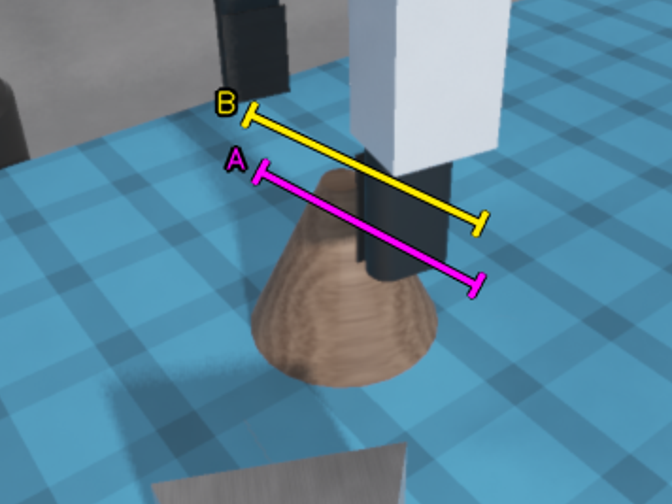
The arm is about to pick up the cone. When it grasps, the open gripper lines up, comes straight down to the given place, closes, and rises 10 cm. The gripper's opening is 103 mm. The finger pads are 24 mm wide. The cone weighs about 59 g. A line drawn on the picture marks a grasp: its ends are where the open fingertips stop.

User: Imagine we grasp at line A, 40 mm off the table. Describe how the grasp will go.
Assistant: It's held firmly, and lifts cleanly.
